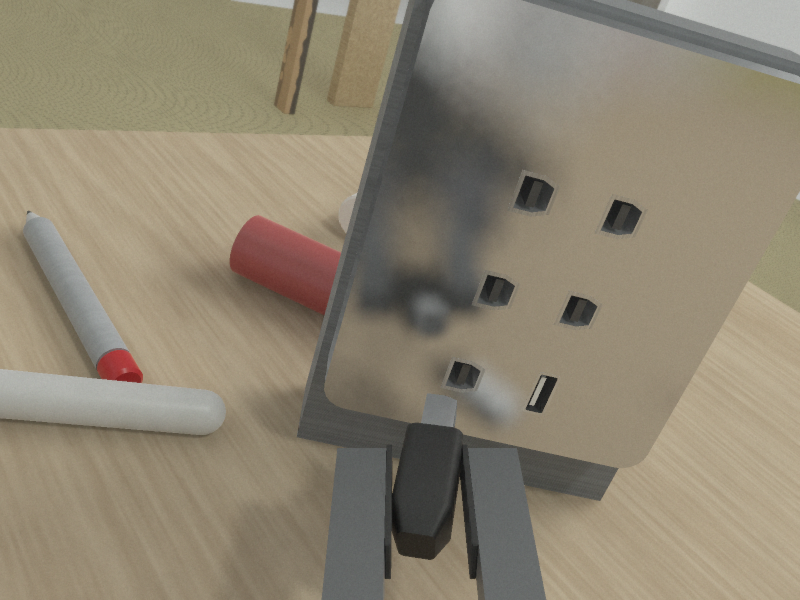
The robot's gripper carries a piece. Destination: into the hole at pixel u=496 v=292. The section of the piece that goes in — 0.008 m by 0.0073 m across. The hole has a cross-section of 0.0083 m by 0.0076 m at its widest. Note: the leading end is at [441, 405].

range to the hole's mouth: 19.4 cm
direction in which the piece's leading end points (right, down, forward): [0.18, -0.64, 0.74]
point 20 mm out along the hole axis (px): [506, 335]
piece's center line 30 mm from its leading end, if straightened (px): [448, 495]
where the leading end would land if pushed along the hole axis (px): [438, 361]

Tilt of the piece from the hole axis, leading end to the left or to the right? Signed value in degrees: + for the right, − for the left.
+12

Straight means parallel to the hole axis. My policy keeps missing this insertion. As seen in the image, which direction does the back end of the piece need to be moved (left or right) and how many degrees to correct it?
Right, 12 degrees

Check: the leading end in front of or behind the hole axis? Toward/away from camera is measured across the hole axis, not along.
behind

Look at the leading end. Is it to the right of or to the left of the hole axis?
left

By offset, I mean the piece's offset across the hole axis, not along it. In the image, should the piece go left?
No

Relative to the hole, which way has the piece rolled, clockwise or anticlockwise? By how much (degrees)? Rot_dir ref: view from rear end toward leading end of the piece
anticlockwise, 16°

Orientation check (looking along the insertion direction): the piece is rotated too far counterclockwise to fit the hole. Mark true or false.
True

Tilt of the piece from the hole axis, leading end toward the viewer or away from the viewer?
toward
